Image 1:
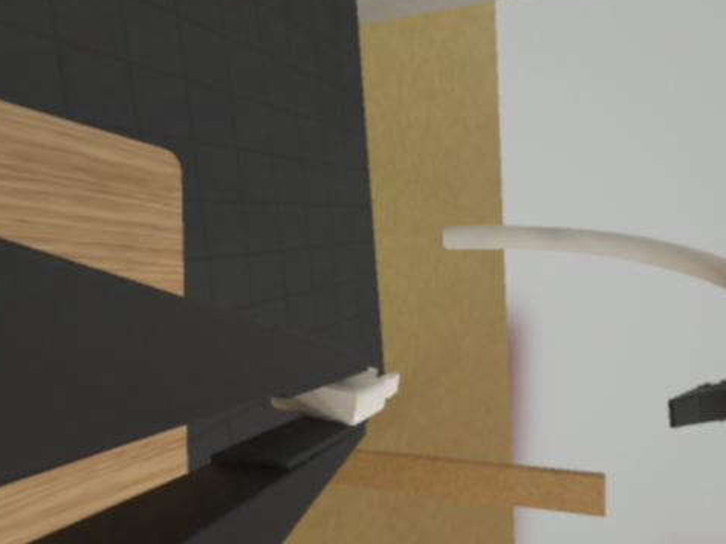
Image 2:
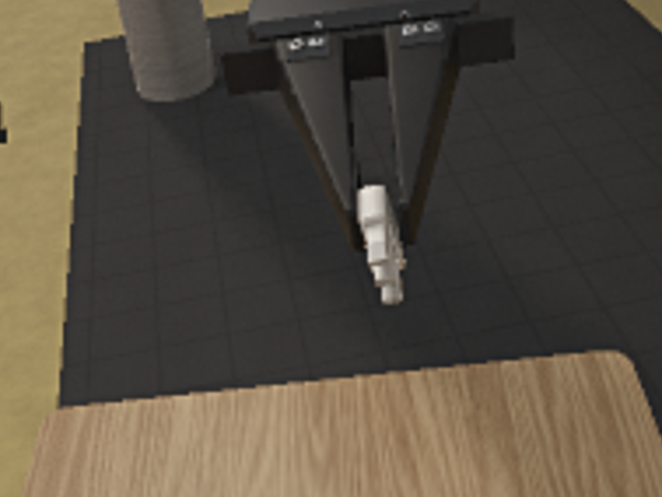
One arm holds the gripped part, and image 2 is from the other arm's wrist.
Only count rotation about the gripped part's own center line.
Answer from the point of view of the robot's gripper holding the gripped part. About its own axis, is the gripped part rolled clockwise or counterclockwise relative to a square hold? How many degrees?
10° clockwise
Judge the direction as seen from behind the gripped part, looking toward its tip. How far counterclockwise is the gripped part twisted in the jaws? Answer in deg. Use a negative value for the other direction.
-10
